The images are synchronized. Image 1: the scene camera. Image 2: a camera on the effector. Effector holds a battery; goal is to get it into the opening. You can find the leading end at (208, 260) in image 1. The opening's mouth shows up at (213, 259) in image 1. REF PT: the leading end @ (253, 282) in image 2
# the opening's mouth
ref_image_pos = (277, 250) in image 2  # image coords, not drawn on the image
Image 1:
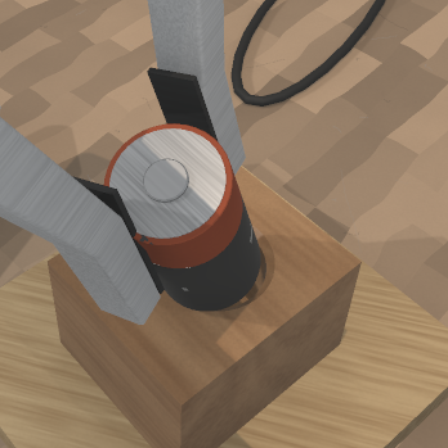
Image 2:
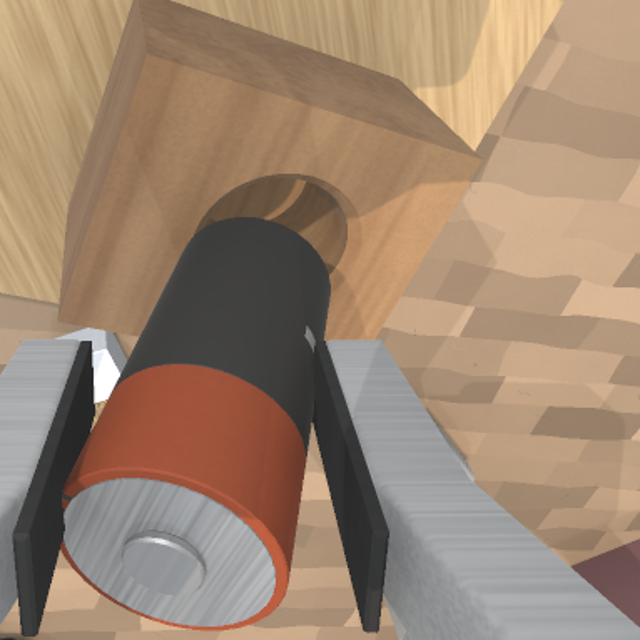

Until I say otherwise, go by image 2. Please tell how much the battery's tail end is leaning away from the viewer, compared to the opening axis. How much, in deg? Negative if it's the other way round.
-8.5

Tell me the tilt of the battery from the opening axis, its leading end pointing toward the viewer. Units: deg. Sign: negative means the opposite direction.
-8.5

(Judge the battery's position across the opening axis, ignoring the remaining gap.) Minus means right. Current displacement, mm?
5.7 mm

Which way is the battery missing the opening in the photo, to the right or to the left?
It's missing it to the left.

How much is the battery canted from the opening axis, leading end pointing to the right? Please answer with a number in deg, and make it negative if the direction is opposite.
+20.0

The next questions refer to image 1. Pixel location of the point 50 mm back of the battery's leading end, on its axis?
(166, 181)

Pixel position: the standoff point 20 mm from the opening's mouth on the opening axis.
(216, 209)

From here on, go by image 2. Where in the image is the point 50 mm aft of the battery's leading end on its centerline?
(165, 557)

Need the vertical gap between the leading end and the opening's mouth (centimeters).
0.71 cm

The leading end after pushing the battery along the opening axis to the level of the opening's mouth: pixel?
(245, 257)

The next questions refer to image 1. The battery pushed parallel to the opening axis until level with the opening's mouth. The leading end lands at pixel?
(207, 277)

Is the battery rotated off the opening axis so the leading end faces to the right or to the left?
Right

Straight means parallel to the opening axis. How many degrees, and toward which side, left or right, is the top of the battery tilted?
10.1 degrees, left
